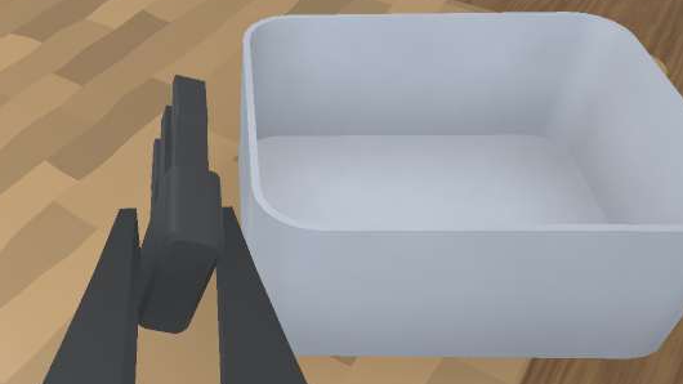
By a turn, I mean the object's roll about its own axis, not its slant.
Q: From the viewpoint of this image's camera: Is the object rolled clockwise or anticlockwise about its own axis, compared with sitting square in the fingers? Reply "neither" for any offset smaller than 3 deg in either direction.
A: Clockwise

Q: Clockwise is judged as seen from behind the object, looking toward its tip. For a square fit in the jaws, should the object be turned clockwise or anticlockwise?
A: Anticlockwise

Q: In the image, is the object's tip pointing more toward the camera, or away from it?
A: Away
